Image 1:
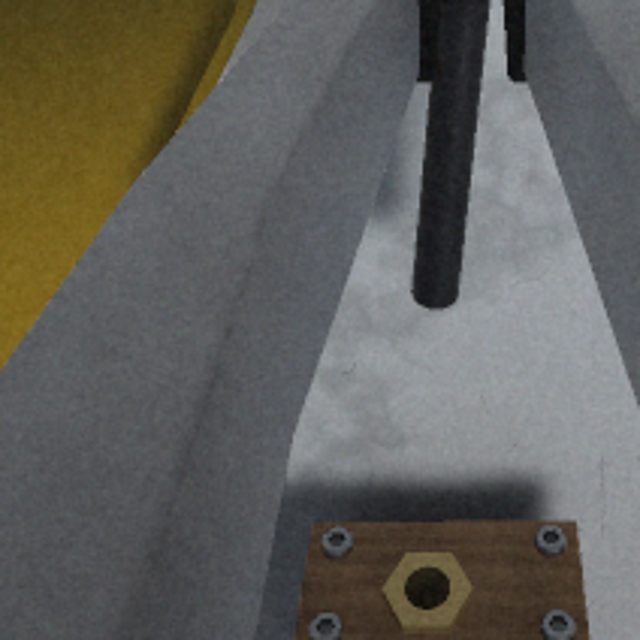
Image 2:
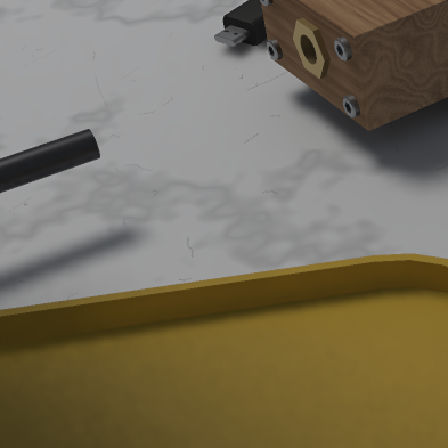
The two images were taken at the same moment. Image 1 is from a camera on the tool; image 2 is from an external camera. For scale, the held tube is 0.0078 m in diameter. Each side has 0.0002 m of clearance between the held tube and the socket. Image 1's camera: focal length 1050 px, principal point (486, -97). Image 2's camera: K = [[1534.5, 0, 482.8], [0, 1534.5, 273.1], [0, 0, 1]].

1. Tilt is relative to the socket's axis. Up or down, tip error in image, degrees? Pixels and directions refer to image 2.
Down 3°

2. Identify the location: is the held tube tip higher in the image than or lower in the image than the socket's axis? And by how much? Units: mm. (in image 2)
lower, 2.0 mm

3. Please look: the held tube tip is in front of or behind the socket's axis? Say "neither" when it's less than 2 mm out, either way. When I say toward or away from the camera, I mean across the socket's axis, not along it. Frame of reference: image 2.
behind

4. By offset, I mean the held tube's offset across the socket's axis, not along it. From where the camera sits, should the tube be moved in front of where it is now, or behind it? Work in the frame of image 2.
in front

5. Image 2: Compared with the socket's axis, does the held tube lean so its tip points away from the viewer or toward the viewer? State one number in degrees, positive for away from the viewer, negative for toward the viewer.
-4

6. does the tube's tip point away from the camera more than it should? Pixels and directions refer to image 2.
no
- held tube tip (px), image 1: (434, 292)
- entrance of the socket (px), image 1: (427, 587)
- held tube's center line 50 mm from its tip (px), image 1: (462, 16)
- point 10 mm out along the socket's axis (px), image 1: (426, 546)
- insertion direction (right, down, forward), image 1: [-0.01, 0.95, 0.32]
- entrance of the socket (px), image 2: (308, 49)
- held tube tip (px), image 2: (94, 143)
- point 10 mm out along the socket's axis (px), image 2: (275, 62)
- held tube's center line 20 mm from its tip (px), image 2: (15, 170)
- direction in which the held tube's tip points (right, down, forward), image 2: [0.86, -0.36, 0.37]
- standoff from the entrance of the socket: 61.5 mm
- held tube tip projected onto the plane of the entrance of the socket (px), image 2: (306, 58)
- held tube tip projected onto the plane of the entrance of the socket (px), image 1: (437, 570)

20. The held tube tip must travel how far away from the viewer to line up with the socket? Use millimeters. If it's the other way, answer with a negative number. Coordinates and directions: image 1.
-3.4

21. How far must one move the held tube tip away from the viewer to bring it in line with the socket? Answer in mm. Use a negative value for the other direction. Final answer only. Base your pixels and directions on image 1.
-3.4

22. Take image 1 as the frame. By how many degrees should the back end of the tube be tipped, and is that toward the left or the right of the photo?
5°, toward the left.
